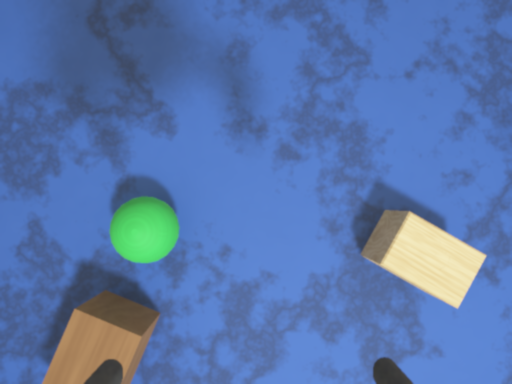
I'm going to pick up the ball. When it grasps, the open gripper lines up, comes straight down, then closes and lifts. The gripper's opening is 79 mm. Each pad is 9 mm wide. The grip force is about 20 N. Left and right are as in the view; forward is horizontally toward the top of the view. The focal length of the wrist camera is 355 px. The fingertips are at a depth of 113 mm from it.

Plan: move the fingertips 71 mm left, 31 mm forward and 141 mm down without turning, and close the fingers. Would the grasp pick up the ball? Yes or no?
Yes
